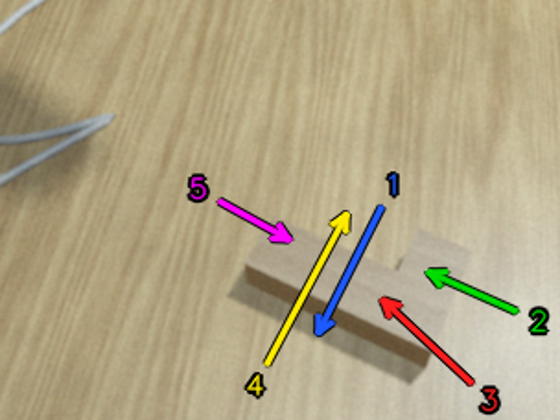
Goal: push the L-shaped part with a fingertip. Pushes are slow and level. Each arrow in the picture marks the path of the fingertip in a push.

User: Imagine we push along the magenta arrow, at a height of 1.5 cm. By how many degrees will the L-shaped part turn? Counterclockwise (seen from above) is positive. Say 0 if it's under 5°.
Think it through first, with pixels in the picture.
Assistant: The push goes from [220, 201] to [288, 239].
In the picture, it goes mostly right.
The center of mass is at [366, 285]. Projected to the push's height, it's at [367, 280].
The push's line passes through the center of mass.
Pushing right, through the center of mass, slides it with almost no turn.
Answer: 0
